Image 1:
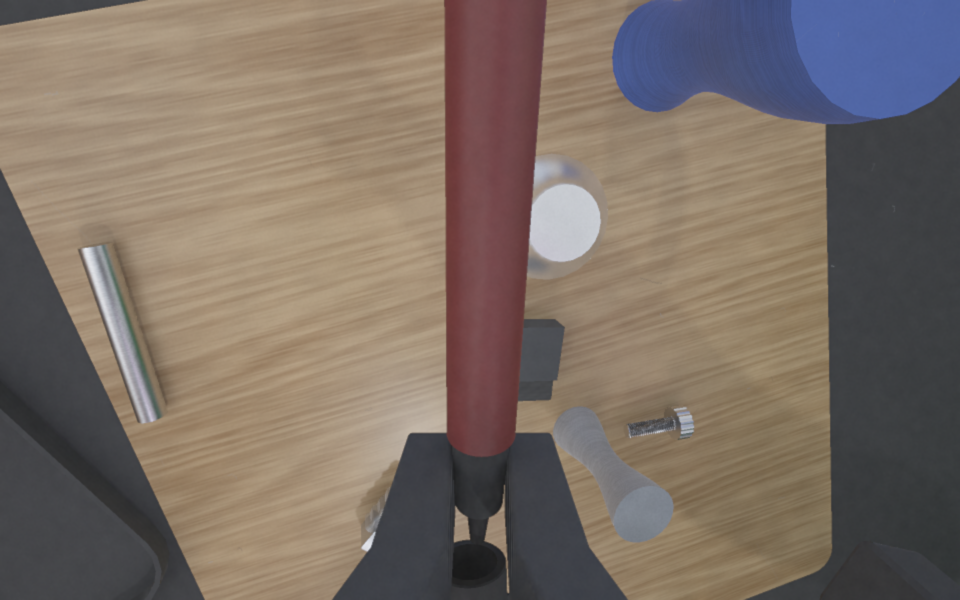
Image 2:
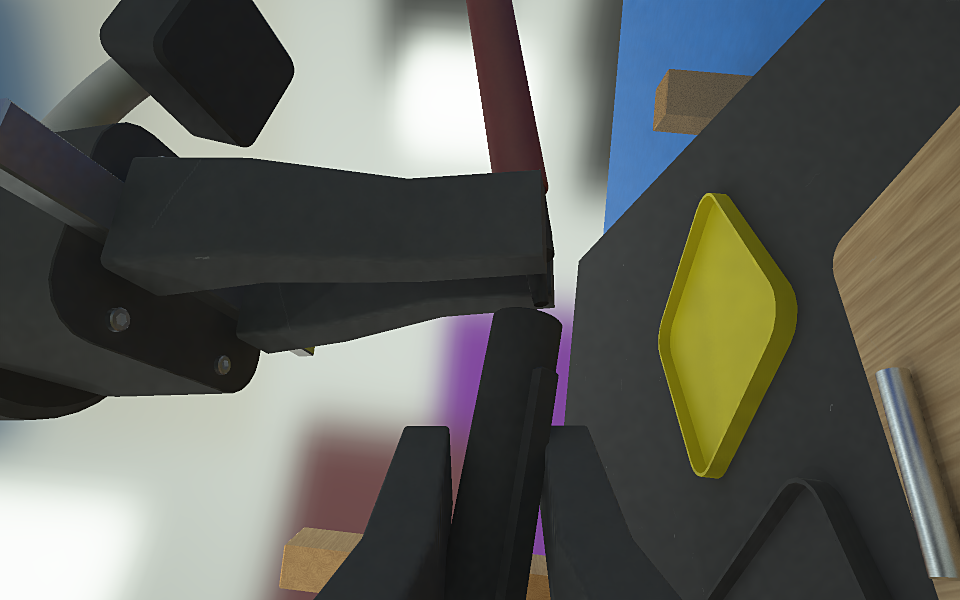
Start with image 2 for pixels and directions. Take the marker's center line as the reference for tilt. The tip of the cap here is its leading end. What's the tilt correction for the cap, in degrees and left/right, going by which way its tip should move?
18° left
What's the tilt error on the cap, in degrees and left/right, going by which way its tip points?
18° right
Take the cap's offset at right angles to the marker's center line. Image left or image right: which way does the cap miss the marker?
Image left
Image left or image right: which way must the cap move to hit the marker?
Image right
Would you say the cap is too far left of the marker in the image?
Yes
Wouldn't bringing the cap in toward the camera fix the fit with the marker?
Yes
